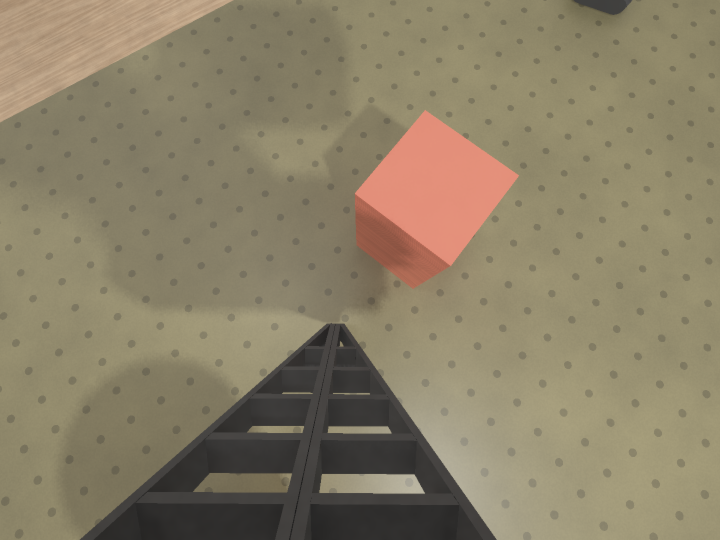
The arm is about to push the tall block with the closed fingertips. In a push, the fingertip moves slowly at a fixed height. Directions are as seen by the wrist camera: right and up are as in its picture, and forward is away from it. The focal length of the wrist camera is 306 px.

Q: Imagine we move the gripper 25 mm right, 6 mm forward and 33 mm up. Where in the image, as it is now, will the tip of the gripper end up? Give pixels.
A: (392, 254)

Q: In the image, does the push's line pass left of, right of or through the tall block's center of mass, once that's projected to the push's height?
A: Through it

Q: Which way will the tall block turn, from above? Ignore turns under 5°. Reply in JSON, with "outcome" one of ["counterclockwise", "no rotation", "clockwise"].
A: {"outcome": "no rotation"}
